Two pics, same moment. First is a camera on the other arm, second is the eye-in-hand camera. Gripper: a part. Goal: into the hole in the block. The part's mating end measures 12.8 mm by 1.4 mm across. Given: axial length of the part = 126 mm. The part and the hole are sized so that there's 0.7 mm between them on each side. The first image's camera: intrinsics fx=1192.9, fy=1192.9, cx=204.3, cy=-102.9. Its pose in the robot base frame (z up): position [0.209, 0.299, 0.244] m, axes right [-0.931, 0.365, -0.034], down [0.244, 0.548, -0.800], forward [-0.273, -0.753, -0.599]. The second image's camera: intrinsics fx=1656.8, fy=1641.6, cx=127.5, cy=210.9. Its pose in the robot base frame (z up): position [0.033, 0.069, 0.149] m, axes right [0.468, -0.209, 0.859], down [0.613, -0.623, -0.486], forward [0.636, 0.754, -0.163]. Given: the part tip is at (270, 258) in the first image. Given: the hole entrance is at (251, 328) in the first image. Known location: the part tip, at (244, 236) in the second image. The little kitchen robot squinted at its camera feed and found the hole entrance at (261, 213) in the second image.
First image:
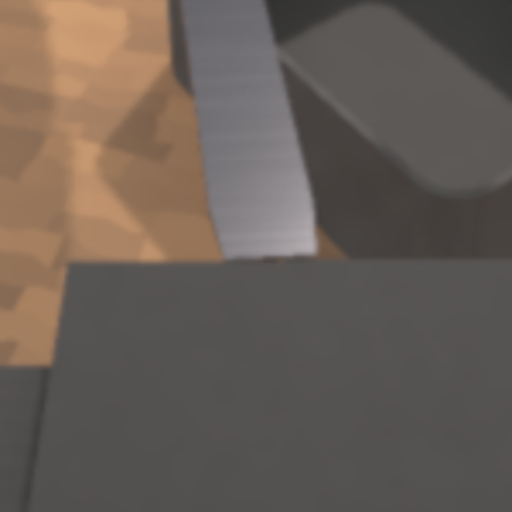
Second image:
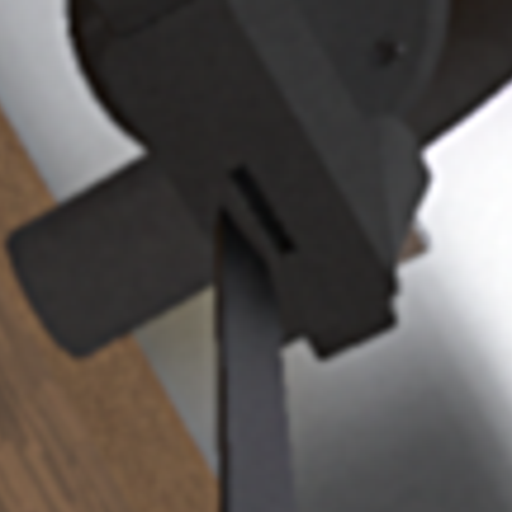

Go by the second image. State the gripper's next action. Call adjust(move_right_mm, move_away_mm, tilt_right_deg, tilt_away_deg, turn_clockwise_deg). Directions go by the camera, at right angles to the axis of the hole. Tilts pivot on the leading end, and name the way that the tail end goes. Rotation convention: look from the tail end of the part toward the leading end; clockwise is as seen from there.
adjust(2.2, 1.4, -3, -6, 3)
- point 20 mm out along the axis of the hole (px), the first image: (249, 196)
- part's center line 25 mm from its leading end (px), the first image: (244, 119)
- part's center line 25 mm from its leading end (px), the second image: (250, 348)
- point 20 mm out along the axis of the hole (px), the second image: (260, 278)
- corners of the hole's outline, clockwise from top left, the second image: (226, 174), (244, 165), (297, 251), (279, 259)
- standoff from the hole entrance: 11 mm
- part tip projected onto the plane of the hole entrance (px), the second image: (245, 202)
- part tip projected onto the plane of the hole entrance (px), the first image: (272, 335)

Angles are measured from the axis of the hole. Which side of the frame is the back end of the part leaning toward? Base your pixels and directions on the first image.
Left
